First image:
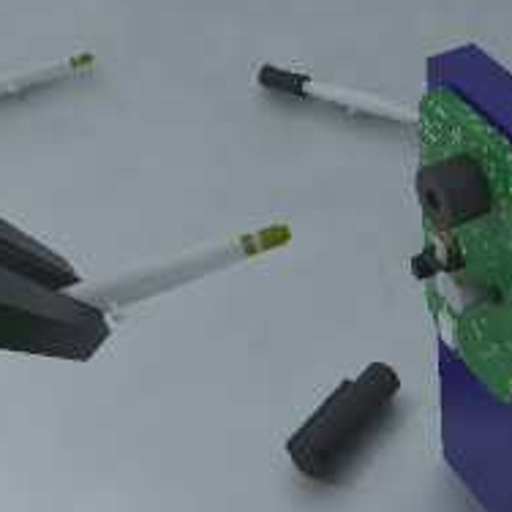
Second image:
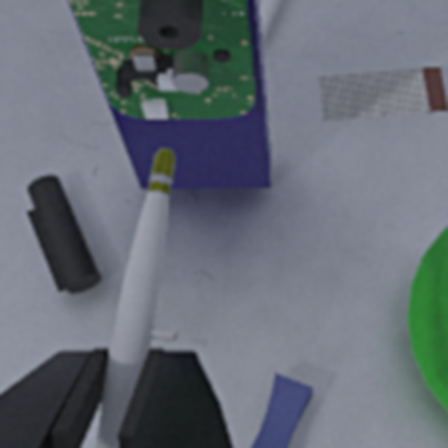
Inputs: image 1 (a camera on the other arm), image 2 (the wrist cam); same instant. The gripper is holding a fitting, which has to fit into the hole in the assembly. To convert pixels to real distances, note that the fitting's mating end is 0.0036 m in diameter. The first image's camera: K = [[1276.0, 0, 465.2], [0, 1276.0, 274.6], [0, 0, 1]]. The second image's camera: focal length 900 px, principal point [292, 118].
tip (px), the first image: [288, 231]
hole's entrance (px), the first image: [432, 200]
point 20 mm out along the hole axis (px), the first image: [334, 238]
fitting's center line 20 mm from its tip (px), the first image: [173, 270]
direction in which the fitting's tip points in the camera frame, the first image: [0.90, -0.33, 0.30]
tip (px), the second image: [166, 151]
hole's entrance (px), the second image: [169, 32]
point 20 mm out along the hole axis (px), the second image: [162, 123]
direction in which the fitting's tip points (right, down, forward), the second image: [0.10, -0.89, 0.45]
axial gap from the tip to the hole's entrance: 29.3 mm
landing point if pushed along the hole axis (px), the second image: [176, 10]
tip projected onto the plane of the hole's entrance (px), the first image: [438, 175]
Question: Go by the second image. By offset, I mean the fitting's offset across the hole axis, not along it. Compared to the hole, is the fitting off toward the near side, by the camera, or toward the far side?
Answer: Toward the near side, 7.4 mm.
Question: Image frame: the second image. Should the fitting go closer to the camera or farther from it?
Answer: Farther
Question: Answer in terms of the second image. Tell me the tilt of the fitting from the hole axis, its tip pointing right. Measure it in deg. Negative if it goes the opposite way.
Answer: 5
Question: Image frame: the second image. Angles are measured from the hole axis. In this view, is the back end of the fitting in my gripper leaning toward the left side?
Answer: Yes
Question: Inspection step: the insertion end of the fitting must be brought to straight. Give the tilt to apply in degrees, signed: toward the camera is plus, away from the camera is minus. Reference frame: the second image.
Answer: -3°
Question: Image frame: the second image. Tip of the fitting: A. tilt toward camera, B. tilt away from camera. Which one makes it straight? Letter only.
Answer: B
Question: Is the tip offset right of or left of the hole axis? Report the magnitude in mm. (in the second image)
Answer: right, 1.1 mm
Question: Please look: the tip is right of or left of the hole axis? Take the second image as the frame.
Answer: right
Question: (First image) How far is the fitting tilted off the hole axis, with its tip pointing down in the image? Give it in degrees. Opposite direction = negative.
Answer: 2
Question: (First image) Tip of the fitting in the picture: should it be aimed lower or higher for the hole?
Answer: higher
